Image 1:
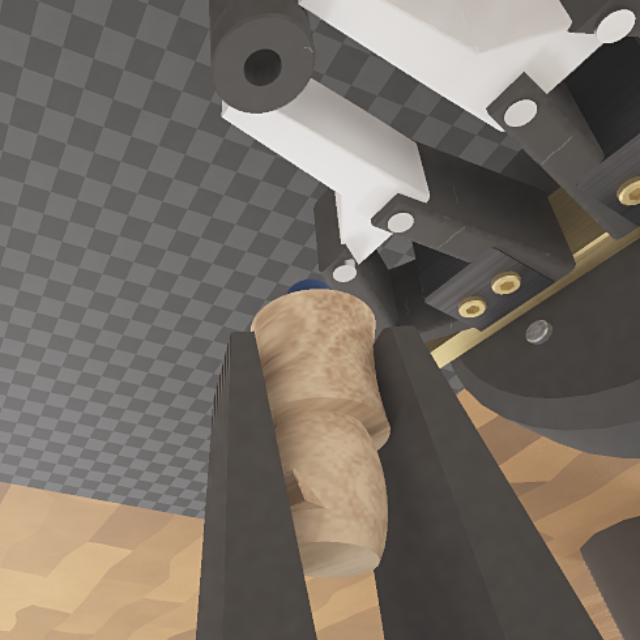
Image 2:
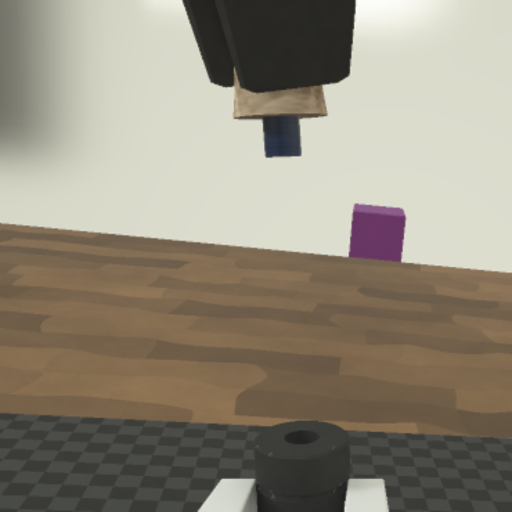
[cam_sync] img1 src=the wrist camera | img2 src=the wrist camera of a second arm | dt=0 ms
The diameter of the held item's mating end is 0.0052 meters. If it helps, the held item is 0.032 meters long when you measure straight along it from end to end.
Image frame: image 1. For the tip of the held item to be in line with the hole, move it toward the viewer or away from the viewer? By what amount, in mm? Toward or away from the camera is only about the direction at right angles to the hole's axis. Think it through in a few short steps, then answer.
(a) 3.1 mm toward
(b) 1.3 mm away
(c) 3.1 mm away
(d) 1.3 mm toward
Image 1: tip at [309, 294], hole at [262, 67]
Image 2: tip at [283, 156], hole at [301, 437]
Let g be the gap along the axis, d the offset away from image 1's camera, and s the offset to the right in image 1
s ≈ 2.3 mm
In image 1 it looks 24.6 mm out along the axis: 0.49 g + 0.87 d - 0.02 s = 24.6
In image 2 it looks 39.8 mm out along the axis: 0.92 g - 0.23 d - 0.31 s = 39.8
Solving: g = 44.8 mm, d = 3.1 mm
So: a

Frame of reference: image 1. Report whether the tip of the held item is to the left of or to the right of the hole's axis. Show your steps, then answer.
Tip at [309, 294], hole at [262, 67]
Gap along the axis ≈ 44.7 mm
Pushed straight in, it lands at [280, 83]
Its miss has a component of 15.5 px to the right
Scale that way ≈ 6.84 px/mm
Offset = 15.5 / 6.84 = 2.3 mm
So: right

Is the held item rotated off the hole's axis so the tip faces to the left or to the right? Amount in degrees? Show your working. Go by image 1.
Tip at [309, 294]
30 mm back along its center line: [325, 539]
If it were straight, that would be at [342, 538]
The difference has a component of 17.3 px to the left
At about 11.64 px/mm, that's 17.3 / 11.64 = 1.5 mm
Its back end leans asin(1.5 / 30) = 3° that way, so its tip points to the right
So: right, 3°

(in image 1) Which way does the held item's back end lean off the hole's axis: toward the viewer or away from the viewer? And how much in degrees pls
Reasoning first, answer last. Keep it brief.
If it were straight, the held item would be seen about 47° from end-on
It's seen about 47° from end-on
Its back end leans 47 - 47 = 0°
So: 0°
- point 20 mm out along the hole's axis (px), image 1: [271, 147]
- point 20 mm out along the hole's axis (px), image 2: [297, 318]
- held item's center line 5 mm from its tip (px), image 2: [281, 120]
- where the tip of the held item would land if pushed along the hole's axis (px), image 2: [294, 446]
